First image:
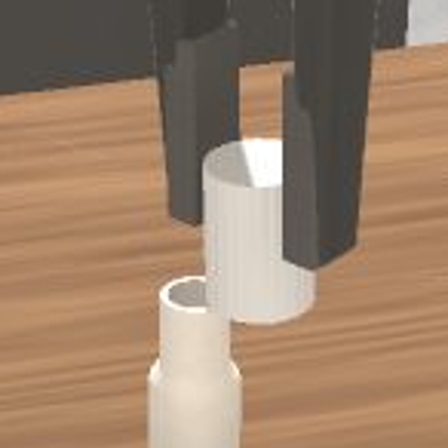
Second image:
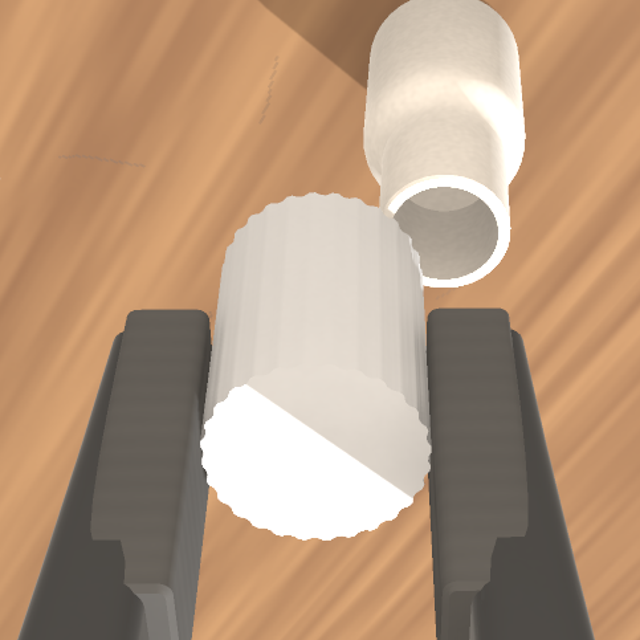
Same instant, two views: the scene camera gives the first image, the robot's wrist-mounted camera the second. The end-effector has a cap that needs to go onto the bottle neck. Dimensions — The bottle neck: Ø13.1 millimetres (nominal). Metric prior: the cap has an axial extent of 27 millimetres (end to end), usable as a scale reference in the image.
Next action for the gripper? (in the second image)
Swing the cap's tail end 2° to the left, pivoting on its leading end. Move the cap 11.8 mm to the right and 4.8 mm nearer to the camera. Then push it straight on.
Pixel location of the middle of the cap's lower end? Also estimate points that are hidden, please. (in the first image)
[260, 297]
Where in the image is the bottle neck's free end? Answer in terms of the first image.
[195, 294]
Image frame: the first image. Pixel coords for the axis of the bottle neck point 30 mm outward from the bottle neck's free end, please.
[197, 148]
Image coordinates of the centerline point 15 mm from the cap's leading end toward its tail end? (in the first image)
[259, 224]
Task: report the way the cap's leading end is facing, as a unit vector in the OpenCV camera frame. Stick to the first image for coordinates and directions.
[0.02, 0.85, 0.53]
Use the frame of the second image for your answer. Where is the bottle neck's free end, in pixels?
[444, 234]
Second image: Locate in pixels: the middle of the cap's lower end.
[322, 279]
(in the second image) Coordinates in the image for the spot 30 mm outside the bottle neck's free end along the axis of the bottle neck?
[444, 425]
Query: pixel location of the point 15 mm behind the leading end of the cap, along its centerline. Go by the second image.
[319, 370]
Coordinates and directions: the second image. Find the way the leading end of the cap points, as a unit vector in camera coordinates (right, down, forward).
[-0.02, -0.64, 0.77]
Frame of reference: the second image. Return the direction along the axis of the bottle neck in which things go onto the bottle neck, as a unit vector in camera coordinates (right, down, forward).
[0.02, -0.64, 0.77]
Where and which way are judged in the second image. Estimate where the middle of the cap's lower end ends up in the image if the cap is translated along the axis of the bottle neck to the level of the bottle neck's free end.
[323, 267]
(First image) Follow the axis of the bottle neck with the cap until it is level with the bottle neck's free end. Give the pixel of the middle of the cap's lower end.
[260, 307]
